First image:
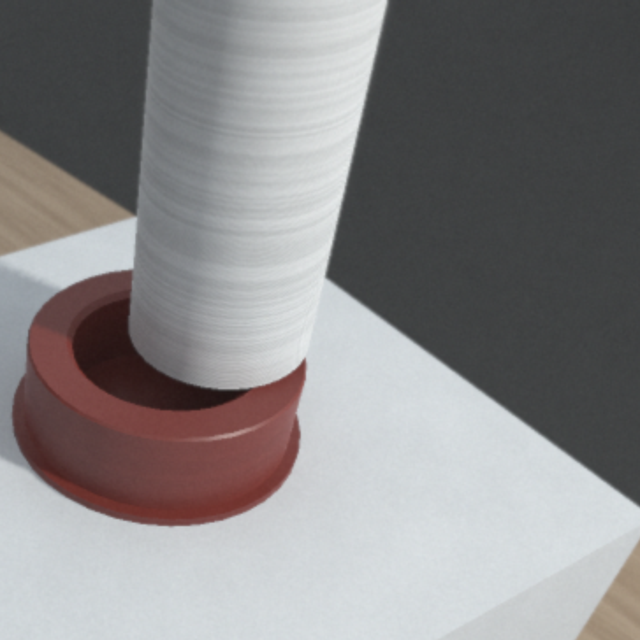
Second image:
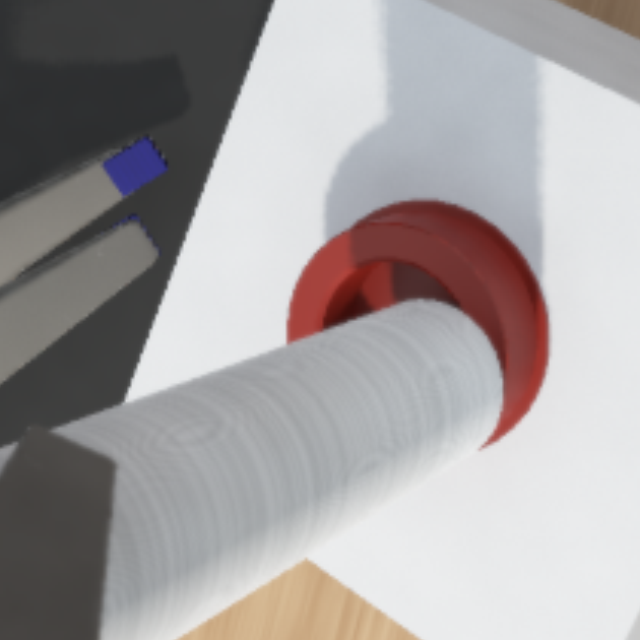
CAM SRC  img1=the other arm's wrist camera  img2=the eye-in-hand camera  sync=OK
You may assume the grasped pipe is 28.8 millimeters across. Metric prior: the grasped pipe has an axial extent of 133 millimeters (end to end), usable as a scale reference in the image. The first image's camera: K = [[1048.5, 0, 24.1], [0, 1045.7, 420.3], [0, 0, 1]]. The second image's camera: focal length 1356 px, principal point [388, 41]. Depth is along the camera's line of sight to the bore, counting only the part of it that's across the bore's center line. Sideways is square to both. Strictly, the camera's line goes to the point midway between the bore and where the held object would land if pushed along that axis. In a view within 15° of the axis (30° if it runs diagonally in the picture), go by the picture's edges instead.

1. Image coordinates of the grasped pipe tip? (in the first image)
[218, 330]
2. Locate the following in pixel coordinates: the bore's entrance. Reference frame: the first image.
[166, 345]
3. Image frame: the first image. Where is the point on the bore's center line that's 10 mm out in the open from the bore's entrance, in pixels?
[174, 293]
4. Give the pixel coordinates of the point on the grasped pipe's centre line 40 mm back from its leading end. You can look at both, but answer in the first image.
[252, 98]
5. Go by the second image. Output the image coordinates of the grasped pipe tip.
[428, 380]
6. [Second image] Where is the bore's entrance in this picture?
[391, 345]
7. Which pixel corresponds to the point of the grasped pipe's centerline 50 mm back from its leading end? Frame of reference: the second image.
[270, 457]
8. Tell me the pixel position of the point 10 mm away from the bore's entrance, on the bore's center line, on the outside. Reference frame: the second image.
[366, 358]
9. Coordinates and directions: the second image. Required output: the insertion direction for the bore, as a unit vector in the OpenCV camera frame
[0.45, -0.03, 0.89]
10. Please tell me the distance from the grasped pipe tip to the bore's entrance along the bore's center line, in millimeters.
0.8 mm
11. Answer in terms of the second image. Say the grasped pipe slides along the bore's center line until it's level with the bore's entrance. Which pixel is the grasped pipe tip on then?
[430, 379]
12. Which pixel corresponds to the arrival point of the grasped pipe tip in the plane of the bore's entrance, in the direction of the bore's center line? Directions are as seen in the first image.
[217, 334]
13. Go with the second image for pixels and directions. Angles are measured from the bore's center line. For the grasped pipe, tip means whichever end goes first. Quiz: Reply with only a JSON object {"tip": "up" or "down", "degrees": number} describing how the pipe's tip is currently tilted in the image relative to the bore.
{"tip": "down", "degrees": 2}
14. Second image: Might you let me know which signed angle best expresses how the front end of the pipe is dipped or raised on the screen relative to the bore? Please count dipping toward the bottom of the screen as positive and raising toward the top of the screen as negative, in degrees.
+2°
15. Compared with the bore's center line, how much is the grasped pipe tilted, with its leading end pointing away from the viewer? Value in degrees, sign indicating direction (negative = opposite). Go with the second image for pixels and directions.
-1
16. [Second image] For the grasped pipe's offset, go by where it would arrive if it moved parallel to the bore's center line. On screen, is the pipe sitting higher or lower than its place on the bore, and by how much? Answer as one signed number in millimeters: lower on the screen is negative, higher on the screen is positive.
-8.4 mm
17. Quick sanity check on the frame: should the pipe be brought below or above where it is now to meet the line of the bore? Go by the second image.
Above
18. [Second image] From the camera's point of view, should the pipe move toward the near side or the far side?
Toward the far side.
